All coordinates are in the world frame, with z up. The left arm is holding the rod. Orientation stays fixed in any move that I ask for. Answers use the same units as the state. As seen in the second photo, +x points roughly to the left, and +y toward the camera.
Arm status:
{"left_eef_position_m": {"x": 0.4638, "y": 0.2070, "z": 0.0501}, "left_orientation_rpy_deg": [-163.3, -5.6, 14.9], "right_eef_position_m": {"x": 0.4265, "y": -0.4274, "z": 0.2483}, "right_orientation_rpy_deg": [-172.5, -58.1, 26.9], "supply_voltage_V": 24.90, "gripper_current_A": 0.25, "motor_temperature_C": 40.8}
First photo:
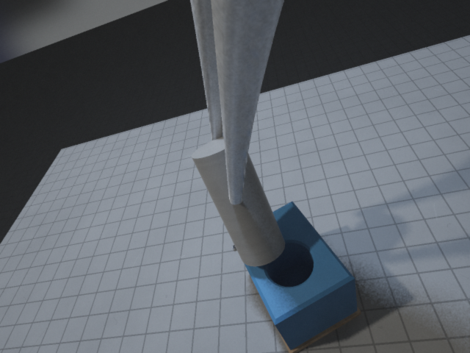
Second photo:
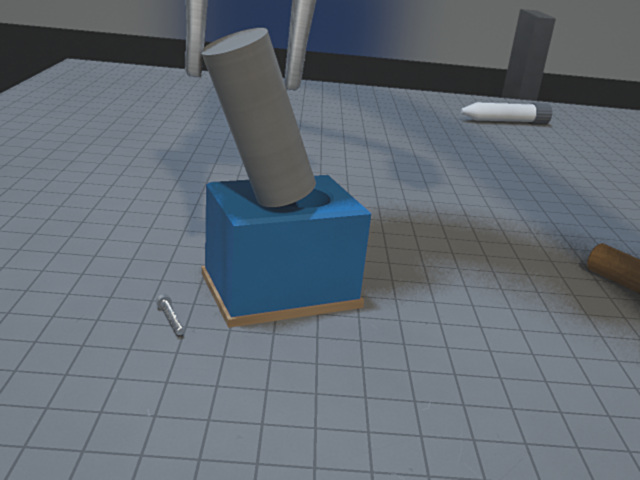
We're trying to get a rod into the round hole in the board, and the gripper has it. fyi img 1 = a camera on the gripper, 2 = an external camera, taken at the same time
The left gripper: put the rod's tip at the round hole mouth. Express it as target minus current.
{"x": -0.0056, "y": -0.0113, "z": -0.0057}
